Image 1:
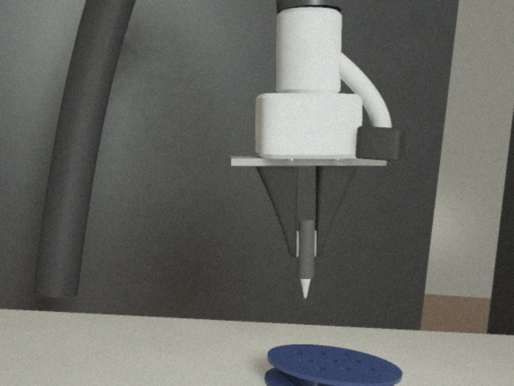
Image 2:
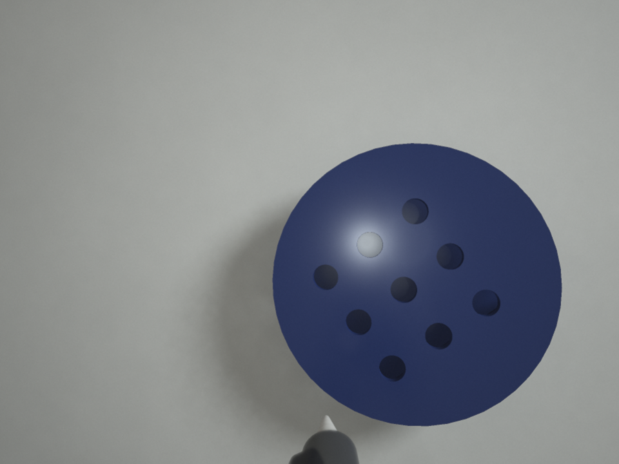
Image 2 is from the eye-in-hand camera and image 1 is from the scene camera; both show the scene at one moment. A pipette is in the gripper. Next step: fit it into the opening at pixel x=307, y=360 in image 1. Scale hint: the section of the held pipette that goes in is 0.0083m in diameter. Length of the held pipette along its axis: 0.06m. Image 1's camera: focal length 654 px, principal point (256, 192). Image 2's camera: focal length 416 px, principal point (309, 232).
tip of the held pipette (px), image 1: (305, 297)
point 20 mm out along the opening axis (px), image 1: (310, 332)
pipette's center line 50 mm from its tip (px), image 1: (306, 233)
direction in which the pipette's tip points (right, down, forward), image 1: [-0.01, 0.99, 0.12]
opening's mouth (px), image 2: (438, 336)
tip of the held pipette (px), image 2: (326, 418)
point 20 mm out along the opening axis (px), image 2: (450, 351)
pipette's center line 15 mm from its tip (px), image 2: (329, 451)
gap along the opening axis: 38.1 mm
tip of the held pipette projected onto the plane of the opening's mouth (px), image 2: (336, 372)
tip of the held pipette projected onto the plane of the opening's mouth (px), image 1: (299, 346)

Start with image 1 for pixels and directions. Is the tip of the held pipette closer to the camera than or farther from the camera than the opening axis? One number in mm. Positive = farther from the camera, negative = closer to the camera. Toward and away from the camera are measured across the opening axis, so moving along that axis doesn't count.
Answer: 36.6

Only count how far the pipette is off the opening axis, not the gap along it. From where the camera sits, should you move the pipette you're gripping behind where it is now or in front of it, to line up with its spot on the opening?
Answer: In front

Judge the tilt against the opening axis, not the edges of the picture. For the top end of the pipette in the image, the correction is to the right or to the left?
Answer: right

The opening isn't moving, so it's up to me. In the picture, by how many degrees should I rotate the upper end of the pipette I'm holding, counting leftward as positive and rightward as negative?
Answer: -6°

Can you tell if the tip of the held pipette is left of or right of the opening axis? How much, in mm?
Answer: left, 7.0 mm

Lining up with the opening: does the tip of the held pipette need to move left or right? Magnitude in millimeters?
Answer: right, 7.0 mm

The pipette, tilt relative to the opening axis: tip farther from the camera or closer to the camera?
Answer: farther

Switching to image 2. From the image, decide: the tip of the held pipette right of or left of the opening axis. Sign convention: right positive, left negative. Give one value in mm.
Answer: -36.5

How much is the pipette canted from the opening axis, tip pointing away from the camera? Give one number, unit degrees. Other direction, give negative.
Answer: -5

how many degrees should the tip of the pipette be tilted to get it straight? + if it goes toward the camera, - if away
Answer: -5°
